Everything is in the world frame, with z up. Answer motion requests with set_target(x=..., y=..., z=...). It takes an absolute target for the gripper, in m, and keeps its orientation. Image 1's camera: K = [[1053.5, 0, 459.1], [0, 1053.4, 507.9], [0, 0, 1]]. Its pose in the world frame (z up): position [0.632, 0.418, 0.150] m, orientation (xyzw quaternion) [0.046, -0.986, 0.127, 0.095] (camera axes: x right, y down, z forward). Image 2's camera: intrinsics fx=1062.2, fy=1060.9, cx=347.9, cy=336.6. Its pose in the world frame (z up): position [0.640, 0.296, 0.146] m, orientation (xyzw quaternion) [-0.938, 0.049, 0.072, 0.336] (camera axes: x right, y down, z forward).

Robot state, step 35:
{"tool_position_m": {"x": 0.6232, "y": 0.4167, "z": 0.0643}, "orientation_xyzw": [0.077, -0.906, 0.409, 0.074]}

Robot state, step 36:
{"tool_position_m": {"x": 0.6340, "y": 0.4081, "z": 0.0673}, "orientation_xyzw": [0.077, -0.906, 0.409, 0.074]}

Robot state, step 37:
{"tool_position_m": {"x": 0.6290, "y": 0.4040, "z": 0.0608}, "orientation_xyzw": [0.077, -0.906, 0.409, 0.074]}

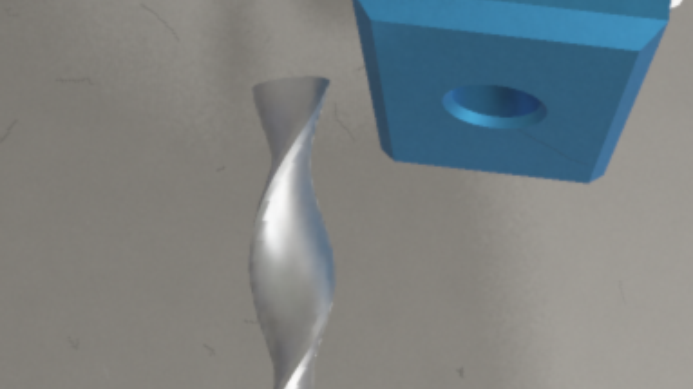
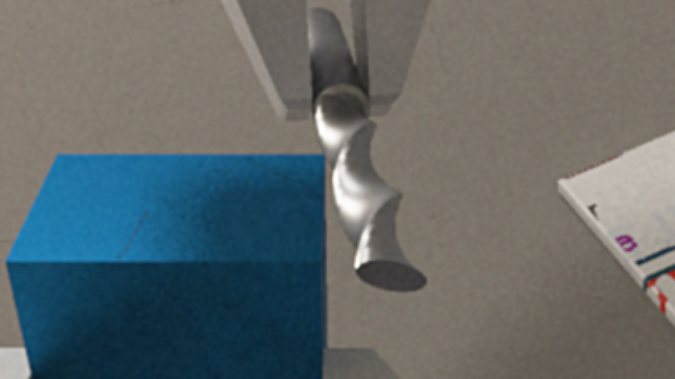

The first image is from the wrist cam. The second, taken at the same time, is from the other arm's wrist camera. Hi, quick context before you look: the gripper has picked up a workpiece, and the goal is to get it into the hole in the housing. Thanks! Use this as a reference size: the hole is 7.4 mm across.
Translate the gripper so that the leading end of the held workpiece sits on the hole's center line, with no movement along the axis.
set_target(x=0.6122, y=0.4045, z=0.0628)

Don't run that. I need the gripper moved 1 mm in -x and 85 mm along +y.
set_target(x=0.6280, y=0.4890, z=0.0608)
